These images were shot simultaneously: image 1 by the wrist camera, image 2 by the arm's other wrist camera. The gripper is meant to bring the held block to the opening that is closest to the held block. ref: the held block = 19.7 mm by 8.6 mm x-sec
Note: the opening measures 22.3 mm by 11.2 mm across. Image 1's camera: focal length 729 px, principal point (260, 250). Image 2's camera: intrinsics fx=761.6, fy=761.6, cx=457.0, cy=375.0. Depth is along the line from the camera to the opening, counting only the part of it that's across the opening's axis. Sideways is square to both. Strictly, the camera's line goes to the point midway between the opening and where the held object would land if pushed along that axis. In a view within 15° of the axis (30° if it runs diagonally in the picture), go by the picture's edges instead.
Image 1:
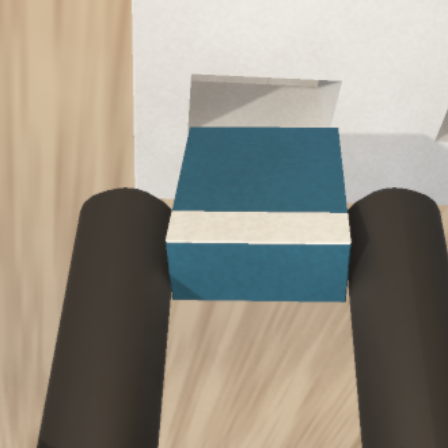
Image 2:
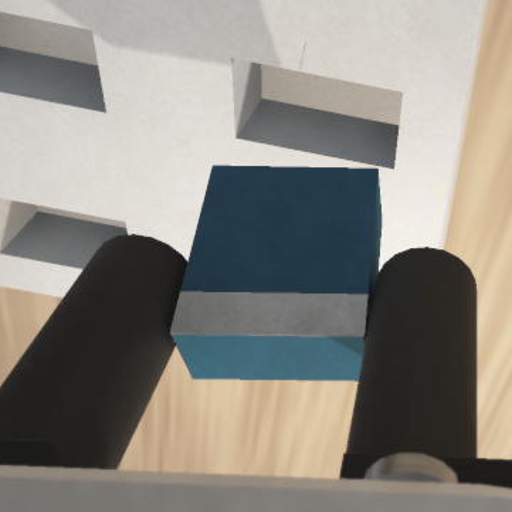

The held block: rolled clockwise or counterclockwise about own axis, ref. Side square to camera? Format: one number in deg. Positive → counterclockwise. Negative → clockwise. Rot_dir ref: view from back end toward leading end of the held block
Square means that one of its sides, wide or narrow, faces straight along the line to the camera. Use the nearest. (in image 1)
3
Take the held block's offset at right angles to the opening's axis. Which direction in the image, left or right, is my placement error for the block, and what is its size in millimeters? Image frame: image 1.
Left, 0.7 mm
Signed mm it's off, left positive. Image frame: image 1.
0.7 mm
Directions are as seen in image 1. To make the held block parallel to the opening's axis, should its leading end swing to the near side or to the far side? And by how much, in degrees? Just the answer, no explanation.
near side, 13°
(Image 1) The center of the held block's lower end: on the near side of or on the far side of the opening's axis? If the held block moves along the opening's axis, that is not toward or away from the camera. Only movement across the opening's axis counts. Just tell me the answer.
near side
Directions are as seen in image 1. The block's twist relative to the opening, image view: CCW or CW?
CCW
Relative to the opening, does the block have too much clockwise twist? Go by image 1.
No.
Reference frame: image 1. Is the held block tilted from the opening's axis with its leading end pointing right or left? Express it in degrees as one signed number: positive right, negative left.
5
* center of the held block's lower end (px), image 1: (264, 154)
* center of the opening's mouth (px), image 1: (263, 107)
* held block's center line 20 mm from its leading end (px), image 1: (259, 245)
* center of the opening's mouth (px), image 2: (316, 116)
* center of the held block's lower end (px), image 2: (301, 192)
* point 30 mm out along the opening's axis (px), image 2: (249, 243)
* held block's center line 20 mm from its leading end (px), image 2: (280, 321)
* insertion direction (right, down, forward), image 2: [0.10, -0.69, 0.72]
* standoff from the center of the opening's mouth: 13.8 mm
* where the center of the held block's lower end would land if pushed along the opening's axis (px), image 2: (326, 140)
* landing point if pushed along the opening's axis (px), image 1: (256, 89)
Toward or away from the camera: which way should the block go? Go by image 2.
Toward the camera
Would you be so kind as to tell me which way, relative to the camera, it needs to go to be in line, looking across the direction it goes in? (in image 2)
Toward the camera
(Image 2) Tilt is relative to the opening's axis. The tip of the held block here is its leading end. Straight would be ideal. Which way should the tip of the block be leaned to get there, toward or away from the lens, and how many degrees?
Away from the lens, 8°
